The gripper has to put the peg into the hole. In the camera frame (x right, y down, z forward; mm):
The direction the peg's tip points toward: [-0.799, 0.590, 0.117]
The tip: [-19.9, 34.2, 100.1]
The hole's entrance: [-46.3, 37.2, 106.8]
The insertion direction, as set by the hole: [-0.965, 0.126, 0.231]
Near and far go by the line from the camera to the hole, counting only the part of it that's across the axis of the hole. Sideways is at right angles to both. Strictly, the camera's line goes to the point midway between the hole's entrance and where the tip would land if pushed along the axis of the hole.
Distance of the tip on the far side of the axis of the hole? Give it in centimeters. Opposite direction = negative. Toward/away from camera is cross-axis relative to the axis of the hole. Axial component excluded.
-0.02

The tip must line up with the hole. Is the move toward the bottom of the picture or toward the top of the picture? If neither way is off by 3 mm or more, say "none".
none

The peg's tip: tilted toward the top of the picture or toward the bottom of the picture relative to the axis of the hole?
down
